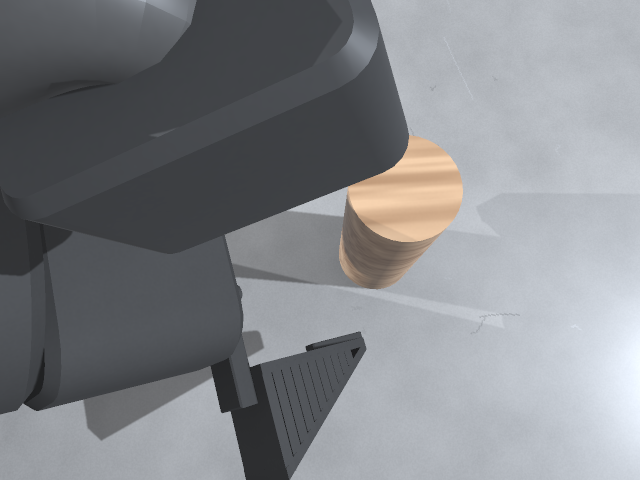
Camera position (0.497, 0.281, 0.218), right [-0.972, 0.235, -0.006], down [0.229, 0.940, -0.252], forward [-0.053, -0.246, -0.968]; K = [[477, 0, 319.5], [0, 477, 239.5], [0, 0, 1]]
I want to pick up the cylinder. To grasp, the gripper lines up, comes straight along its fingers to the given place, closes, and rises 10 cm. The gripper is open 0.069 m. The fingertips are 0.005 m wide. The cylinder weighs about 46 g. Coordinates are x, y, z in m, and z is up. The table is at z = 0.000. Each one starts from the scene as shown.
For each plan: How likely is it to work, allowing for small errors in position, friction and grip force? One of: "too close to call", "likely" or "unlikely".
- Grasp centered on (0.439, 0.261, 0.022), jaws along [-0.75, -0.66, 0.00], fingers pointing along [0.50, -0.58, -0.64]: unlikely
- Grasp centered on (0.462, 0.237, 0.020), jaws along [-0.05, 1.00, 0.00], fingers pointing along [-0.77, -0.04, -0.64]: likely
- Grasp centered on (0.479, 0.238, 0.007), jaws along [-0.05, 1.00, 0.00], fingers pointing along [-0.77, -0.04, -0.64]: unlikely
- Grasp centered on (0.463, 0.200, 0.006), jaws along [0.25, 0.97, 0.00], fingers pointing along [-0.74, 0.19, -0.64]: unlikely
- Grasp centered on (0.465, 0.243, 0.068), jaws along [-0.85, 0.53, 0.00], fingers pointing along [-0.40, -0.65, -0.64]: too close to call
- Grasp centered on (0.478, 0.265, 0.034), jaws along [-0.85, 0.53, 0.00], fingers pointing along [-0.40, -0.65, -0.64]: unlikely
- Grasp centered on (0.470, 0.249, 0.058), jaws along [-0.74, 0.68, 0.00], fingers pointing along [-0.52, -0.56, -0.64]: unlikely
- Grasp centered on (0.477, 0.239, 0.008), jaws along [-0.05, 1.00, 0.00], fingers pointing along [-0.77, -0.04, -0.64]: unlikely
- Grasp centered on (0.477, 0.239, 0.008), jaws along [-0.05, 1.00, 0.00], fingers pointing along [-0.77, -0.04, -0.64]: unlikely
